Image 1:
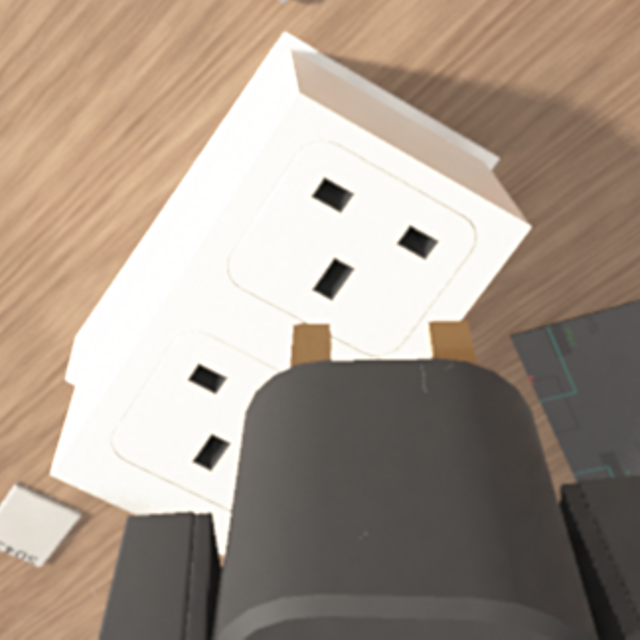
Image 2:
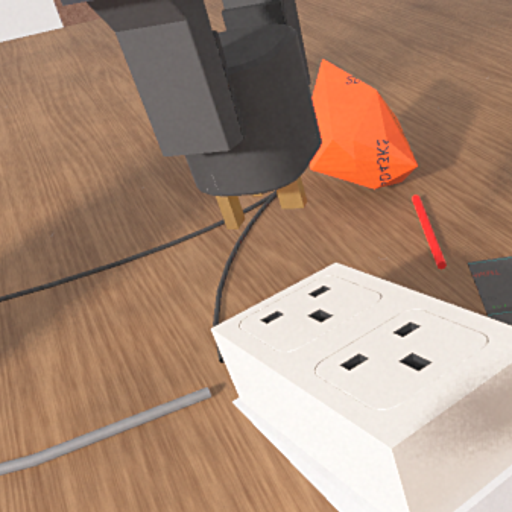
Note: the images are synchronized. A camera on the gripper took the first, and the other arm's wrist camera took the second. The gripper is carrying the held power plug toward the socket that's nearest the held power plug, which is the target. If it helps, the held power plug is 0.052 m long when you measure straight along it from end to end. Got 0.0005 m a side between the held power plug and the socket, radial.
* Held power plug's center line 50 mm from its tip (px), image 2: (227,53)
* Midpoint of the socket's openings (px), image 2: (309,310)
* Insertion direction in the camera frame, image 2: [0.23, 0.83, 0.52]
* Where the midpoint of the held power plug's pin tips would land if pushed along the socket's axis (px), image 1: (351,251)
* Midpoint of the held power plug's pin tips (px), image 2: (274,207)
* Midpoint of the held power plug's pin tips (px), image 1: (382,375)
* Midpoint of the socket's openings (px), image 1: (351,253)
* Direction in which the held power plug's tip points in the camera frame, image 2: [0.18, 0.75, 0.63]

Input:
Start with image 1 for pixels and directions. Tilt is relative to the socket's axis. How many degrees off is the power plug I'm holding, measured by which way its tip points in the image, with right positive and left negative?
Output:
8°
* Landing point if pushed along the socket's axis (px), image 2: (308,310)
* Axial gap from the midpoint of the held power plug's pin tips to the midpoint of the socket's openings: 40.7 mm

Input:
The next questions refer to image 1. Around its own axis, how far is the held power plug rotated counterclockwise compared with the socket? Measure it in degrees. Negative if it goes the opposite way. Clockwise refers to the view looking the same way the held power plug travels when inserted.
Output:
37

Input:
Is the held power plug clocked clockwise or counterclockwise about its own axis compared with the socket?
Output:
Counterclockwise

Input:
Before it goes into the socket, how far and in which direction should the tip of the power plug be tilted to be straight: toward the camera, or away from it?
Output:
4° away from the camera

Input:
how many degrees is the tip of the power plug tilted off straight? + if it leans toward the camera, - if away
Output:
+4°

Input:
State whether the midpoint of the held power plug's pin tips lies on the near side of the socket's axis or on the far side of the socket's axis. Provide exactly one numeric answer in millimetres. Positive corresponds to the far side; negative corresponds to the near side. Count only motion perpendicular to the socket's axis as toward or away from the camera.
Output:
-0.5
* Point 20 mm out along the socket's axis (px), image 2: (293,262)
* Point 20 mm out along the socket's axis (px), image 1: (365,306)

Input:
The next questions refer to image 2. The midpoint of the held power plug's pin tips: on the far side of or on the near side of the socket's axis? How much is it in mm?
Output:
Far side, 0.1 mm
